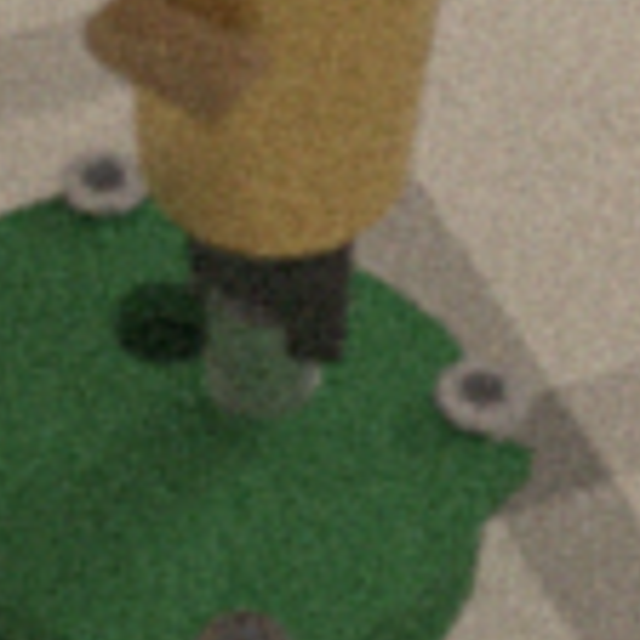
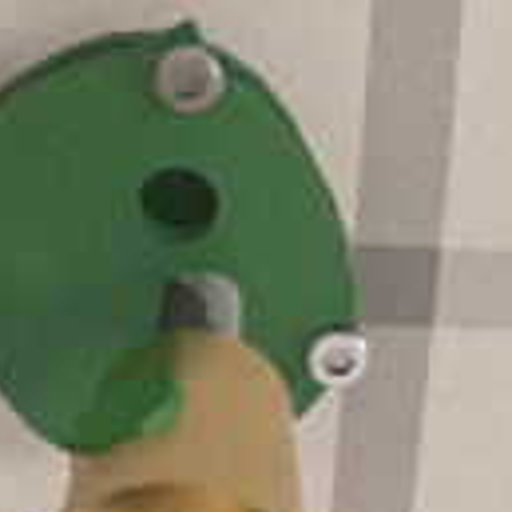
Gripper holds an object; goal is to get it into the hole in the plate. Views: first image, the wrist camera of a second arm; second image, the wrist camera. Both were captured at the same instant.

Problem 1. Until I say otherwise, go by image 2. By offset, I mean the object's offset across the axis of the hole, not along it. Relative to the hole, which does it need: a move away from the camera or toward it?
toward

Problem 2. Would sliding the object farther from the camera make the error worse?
Yes

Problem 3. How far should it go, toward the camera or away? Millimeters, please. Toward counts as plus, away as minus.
+8.7 mm

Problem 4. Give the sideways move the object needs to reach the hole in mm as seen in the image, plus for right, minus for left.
-3.1 mm

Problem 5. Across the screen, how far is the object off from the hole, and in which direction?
3.1 mm to the right

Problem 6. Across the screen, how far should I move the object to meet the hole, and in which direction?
3.1 mm to the left
